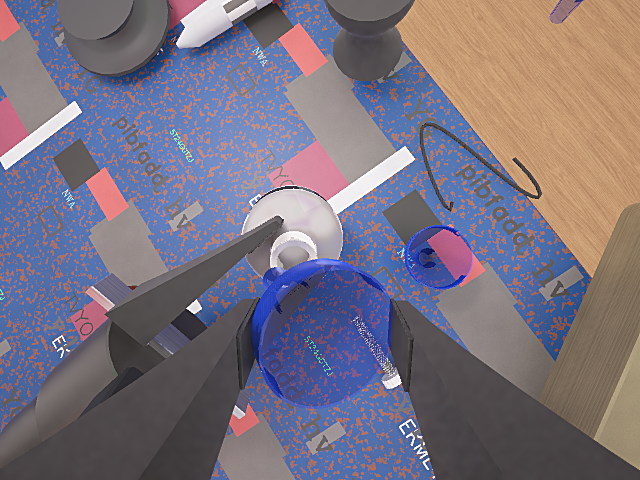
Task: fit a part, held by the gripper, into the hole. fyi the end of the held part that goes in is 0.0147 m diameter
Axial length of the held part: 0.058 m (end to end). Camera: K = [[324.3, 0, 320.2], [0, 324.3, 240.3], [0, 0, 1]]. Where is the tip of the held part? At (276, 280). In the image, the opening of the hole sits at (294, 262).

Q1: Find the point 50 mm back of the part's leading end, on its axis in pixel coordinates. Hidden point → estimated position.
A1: (321, 327)
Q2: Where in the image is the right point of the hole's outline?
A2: (311, 263)
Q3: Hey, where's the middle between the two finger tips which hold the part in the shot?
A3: (324, 319)
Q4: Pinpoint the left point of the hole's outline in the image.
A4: (276, 262)
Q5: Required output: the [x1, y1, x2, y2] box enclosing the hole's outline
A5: [276, 246, 311, 278]
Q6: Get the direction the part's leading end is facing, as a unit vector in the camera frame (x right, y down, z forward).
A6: [-0.39, -0.17, 0.90]
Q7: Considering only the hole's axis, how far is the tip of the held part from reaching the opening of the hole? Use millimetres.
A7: 22.3 mm
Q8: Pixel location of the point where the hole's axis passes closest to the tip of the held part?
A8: (294, 279)
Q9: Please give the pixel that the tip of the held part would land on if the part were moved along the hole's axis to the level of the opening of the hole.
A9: (277, 263)
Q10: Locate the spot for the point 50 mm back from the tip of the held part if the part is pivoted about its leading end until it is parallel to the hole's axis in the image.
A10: (269, 346)
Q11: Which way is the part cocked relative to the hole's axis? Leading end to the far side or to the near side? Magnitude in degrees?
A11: far side, 5.3 deg
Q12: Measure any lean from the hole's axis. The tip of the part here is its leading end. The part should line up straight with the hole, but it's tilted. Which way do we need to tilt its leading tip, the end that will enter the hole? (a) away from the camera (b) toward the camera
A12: b
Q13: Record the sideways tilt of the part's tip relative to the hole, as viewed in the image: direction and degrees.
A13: Left, 17.4°
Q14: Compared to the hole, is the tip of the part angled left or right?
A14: Left.
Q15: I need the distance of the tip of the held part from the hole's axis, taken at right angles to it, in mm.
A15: 8.2 mm
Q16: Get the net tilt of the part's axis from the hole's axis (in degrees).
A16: 18.2 deg
